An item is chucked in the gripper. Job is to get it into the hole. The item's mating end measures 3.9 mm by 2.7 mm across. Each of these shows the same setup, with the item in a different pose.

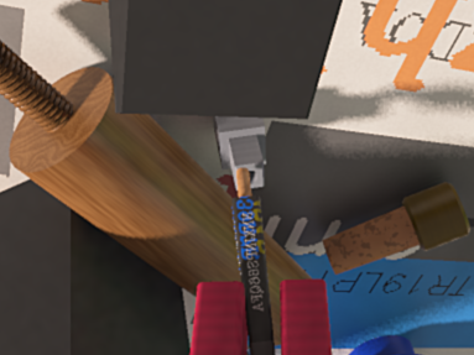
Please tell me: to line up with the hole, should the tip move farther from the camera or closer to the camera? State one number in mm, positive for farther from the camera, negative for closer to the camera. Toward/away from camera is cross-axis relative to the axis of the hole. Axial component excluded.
+4.9
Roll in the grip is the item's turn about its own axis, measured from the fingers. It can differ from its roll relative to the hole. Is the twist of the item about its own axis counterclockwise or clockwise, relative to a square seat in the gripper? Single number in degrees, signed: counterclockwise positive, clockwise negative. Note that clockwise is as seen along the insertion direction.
-2.0
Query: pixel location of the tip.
(242, 172)
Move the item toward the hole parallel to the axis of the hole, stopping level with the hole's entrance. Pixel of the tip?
(240, 163)
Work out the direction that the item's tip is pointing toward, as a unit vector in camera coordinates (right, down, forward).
[-0.13, -0.82, 0.56]

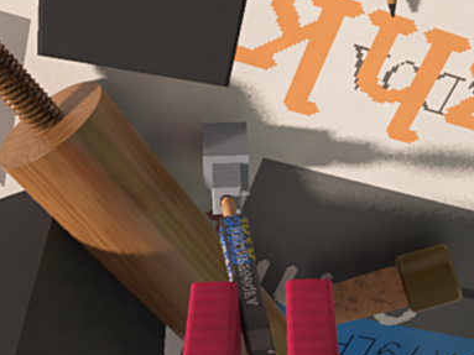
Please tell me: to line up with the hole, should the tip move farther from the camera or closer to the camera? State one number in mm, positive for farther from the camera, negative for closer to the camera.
0.0
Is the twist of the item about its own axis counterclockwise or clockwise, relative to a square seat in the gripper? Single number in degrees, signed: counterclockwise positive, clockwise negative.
-3.2
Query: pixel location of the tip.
(227, 203)
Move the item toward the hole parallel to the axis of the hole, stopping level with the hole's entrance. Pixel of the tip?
(227, 202)
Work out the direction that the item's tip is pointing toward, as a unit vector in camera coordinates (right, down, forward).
[-0.21, -0.61, 0.77]

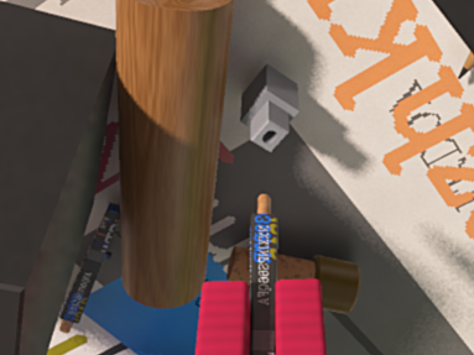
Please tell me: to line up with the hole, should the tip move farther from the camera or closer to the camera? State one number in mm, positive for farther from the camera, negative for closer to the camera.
-1.5
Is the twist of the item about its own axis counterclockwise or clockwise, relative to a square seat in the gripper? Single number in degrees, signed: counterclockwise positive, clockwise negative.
-5.2
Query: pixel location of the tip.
(264, 200)
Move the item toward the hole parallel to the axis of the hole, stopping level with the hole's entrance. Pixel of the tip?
(264, 142)
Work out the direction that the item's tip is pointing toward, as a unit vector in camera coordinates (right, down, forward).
[-0.03, -0.62, 0.78]

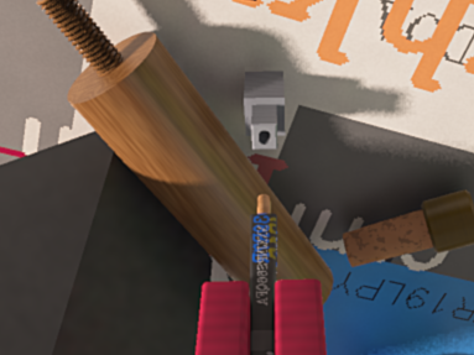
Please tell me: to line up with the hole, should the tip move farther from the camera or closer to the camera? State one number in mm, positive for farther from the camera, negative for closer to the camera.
0.0
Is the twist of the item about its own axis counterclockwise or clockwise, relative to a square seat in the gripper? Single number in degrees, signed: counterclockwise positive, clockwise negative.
0.0
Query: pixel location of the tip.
(264, 200)
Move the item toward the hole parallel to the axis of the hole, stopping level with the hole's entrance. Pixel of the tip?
(264, 137)
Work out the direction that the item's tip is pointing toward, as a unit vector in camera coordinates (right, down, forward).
[-0.03, -0.62, 0.78]

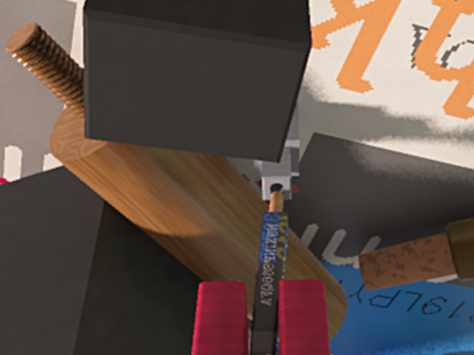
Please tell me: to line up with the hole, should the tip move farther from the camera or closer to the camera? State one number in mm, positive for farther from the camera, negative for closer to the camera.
-1.8
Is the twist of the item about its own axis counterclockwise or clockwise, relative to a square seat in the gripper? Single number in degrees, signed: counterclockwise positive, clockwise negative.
-0.3
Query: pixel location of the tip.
(277, 197)
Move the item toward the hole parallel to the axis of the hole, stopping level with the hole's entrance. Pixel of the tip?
(277, 195)
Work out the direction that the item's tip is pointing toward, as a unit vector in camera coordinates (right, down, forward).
[0.04, -0.64, 0.77]

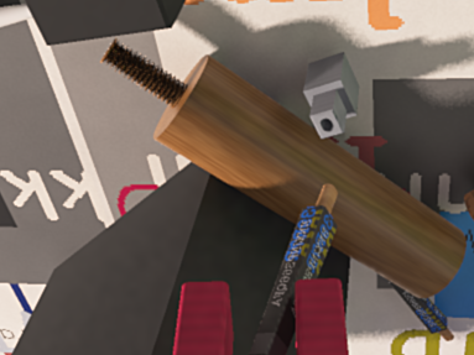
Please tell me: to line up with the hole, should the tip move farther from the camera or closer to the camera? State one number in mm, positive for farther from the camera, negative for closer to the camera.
+4.5
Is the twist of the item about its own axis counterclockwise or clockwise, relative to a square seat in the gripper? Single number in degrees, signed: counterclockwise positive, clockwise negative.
+28.7
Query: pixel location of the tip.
(330, 189)
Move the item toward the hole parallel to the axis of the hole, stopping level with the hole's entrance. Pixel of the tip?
(340, 111)
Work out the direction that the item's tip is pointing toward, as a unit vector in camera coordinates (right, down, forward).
[0.30, -0.70, 0.65]

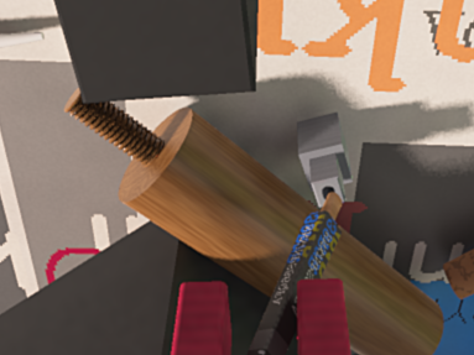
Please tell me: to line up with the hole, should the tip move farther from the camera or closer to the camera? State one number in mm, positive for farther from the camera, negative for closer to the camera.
+2.7
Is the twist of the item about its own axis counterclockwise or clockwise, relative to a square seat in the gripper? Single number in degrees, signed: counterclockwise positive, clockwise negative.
+32.6
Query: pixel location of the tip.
(335, 198)
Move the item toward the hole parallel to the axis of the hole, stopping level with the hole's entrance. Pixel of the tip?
(333, 183)
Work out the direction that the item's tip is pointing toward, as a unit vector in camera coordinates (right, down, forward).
[0.33, -0.63, 0.70]

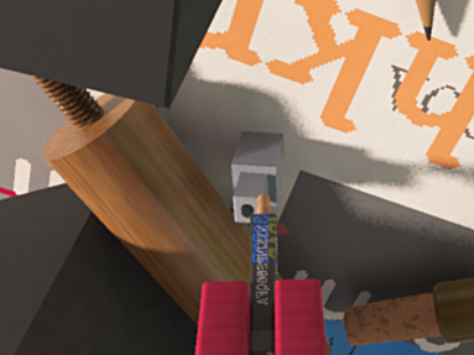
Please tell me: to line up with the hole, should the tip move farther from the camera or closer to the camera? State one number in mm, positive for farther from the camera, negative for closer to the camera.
+4.5
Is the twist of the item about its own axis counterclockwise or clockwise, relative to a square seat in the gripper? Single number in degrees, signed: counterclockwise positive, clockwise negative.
0.0
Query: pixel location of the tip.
(264, 200)
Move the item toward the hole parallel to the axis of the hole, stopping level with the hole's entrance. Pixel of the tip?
(264, 199)
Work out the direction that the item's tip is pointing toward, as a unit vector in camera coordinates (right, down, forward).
[-0.03, -0.62, 0.78]
